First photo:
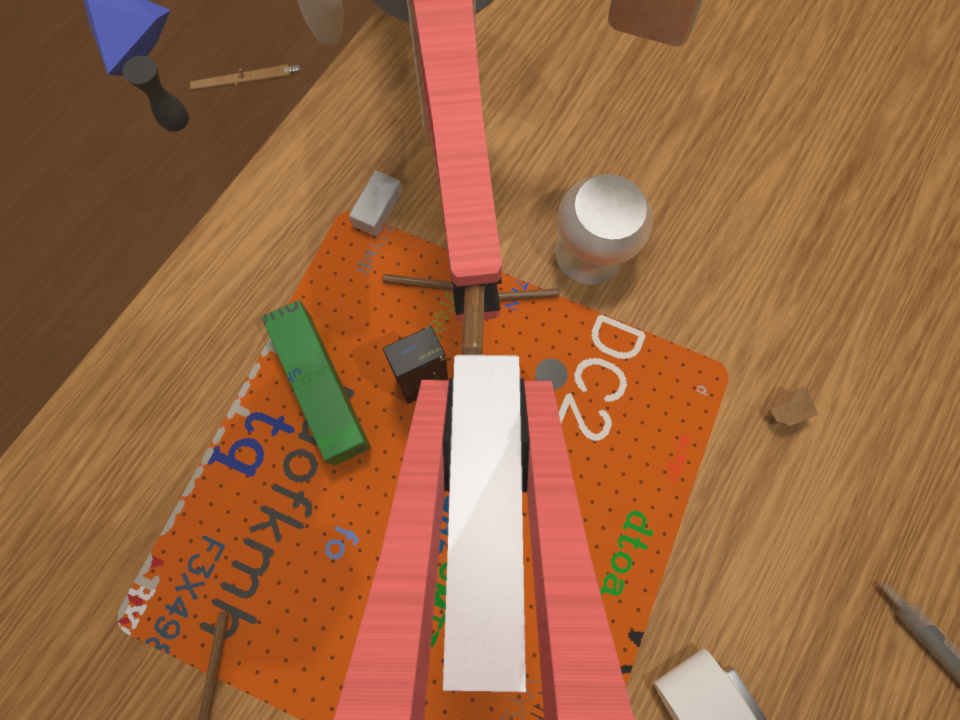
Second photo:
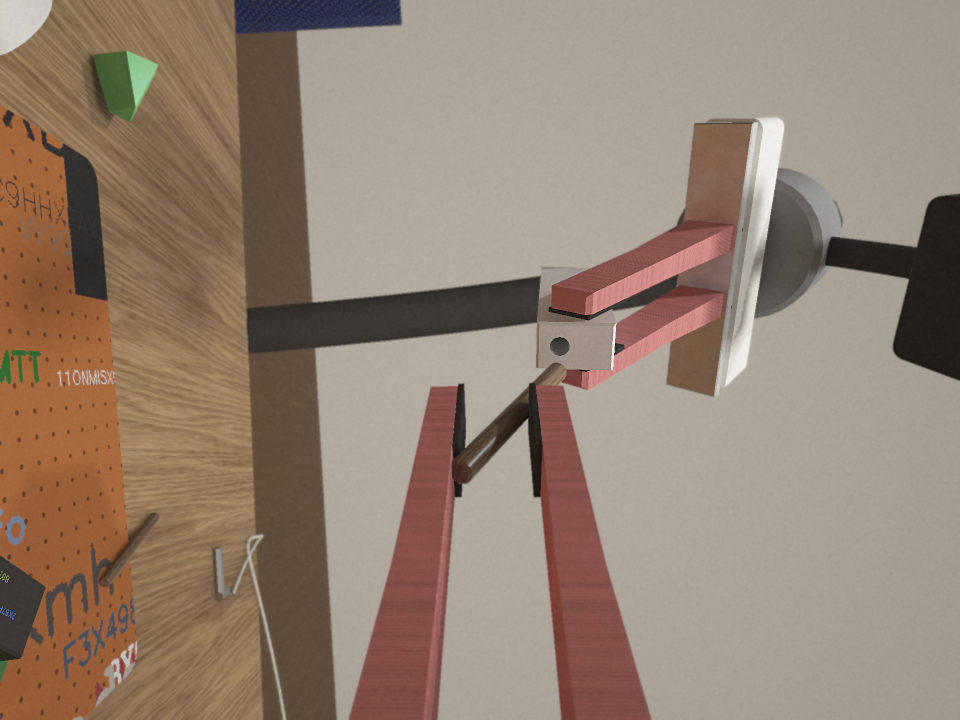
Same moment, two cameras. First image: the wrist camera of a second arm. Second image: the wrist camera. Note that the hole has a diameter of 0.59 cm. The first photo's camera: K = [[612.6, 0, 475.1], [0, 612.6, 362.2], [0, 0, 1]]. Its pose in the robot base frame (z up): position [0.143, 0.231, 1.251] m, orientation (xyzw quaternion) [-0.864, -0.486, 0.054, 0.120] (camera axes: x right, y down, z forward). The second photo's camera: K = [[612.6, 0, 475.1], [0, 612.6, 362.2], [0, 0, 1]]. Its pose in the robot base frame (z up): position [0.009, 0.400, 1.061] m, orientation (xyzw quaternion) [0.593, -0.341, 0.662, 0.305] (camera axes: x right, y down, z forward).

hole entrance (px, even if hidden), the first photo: x=486, y=383
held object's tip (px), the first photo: x=471, y=352
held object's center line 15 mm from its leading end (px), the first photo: x=473, y=317
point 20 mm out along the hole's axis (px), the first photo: x=487, y=316
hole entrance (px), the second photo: x=559, y=346
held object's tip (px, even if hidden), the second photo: x=557, y=371
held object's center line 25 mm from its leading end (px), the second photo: x=524, y=405
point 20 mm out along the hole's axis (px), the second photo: x=560, y=373
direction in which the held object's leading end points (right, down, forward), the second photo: [0.45, -0.34, 0.83]
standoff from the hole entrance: 9.2 mm
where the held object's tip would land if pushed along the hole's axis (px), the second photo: x=557, y=359
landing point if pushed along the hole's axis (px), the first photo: x=471, y=383

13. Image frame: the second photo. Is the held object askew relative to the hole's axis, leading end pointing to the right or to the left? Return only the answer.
right

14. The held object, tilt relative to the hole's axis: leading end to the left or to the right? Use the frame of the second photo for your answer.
right

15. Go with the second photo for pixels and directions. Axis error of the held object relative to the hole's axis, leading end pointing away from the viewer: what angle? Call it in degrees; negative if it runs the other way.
1

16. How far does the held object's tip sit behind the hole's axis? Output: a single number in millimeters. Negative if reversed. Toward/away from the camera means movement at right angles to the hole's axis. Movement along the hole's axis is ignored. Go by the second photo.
4.0
